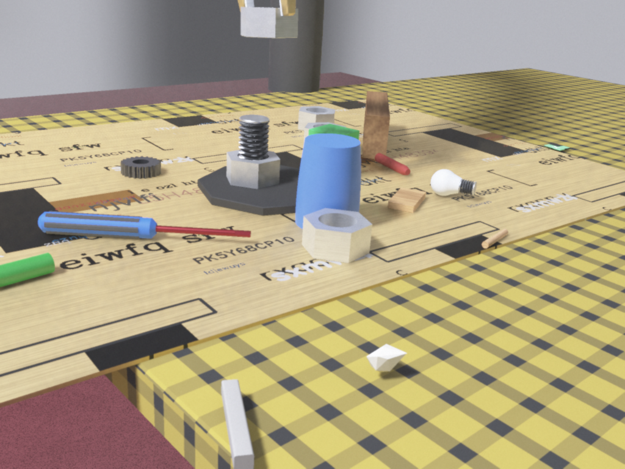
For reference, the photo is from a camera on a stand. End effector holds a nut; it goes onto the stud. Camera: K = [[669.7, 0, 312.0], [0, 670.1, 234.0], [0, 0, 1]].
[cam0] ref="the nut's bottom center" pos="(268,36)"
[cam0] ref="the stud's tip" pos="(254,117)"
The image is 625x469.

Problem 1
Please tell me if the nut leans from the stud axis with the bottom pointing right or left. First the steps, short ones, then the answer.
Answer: Bottom at (268,36)
20 mm back along its center line: (269,8)
If it were straight, that would be at (270,8)
The difference has a component of 0.8 px left
At about 1.37 px/mm, that's 0.8 / 1.37 = 0.6 mm
Its tail end leans asin(0.6 / 20) = 2° that way, so its bottom points right
Answer: Right

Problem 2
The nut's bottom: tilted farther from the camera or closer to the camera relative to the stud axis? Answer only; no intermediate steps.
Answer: Closer

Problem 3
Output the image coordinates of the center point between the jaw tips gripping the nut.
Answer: (267,17)

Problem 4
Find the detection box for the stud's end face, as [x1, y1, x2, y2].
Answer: [240, 114, 268, 121]

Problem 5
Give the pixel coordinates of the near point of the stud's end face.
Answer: (254,121)

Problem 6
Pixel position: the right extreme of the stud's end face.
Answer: (268,118)

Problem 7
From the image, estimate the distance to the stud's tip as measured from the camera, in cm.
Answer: 52.5 cm

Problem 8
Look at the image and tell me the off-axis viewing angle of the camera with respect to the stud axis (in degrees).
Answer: 77°

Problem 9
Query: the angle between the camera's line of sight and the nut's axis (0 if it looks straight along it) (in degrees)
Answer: 88°

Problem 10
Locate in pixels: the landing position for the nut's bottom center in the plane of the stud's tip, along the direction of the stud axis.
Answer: (265,116)

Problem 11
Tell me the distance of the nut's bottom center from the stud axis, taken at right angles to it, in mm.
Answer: 10.5 mm
